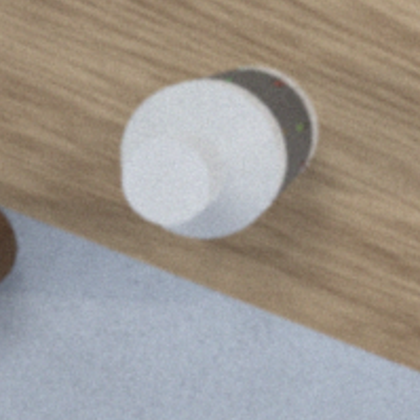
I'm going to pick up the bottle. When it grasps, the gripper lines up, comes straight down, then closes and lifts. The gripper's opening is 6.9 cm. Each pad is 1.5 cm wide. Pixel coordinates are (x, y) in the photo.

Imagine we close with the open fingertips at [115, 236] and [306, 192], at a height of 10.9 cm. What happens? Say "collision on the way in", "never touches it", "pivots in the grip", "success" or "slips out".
slips out
